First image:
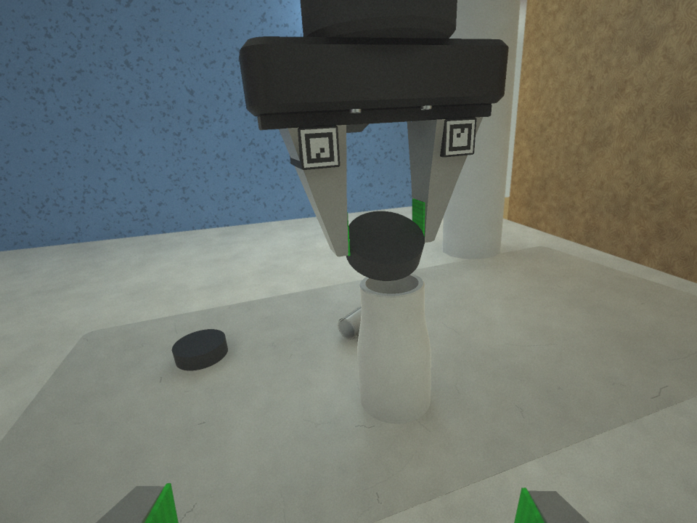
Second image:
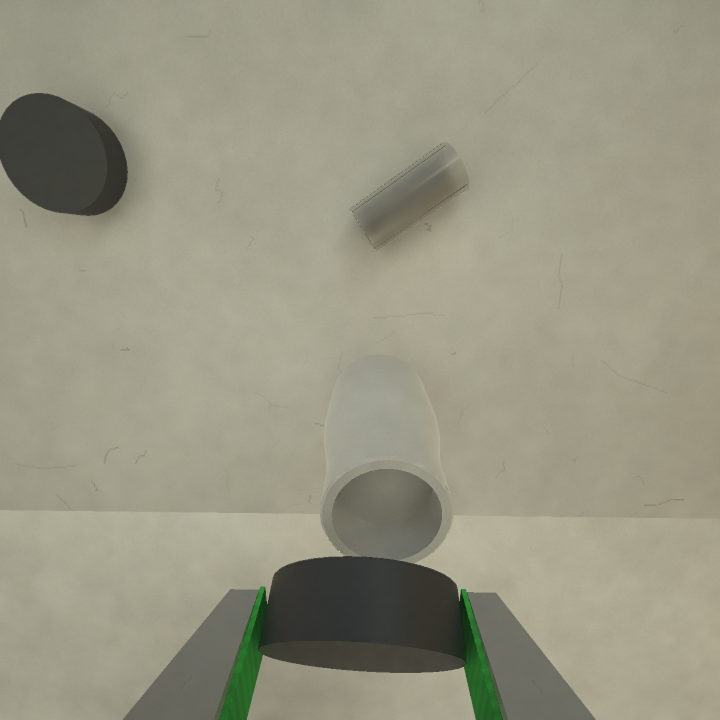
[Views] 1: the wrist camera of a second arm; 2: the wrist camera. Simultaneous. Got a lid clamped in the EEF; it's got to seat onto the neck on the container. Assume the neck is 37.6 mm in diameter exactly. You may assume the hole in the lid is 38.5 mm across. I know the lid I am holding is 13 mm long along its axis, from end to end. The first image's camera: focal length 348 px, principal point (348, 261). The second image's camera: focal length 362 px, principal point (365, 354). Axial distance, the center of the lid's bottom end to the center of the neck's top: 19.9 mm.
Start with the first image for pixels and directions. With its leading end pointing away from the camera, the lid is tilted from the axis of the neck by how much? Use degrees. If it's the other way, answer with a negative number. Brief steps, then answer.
If it were straight, the lid would be seen about 71° from end-on
It's seen about 45° from end-on
Its tail end leans 71 - 45 = 26° toward the camera, so its leading end points away from the camera
=> +26
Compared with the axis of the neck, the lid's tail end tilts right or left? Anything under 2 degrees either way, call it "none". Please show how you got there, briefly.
Leading end at (382, 252)
10 mm back along its center line: (384, 239)
If it were straight, that would be at (382, 235)
The difference has a component of 2.7 px right
At about 1.87 px/mm, that's 2.7 / 1.87 = 1.4 mm
Its tail end leans asin(1.4 / 10) = 8° that way, so its leading end points left
=> Right
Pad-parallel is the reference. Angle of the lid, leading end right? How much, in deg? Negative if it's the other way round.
+2
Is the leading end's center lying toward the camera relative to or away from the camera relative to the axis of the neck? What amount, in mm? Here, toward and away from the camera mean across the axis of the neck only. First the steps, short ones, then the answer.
The first image: leading end at (382, 252), neck at (391, 282)
The second image: leading end at (364, 586), neck at (386, 516)
Let g be the gap along the axis, d the offset away from the first image's camera, and s the offset to the right in the first image
s ≈ -4.7 mm
In the first image it looks 16.5 mm out along the axis: 0.92 g + 0.4 d = 16.5
In the second image it looks 14.2 mm out along the axis: 0.65 g - 0.67 d + 0.35 s = 14.2
Solving: g = 19.8 mm, d = -4.4 mm
=> Toward, 4.4 mm
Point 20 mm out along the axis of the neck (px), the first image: (390, 249)
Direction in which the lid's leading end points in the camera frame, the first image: [-0.04, 0.68, 0.73]
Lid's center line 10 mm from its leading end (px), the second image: (362, 642)
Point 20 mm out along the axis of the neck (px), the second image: (391, 580)
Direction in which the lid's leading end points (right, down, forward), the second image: [0.05, -0.69, 0.72]
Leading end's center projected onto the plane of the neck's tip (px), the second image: (365, 523)
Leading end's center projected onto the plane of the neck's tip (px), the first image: (383, 285)
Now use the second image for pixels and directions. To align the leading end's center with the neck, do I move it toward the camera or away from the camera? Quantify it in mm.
Toward, 1.9 mm
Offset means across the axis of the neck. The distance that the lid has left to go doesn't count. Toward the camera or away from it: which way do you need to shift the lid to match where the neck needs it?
Toward
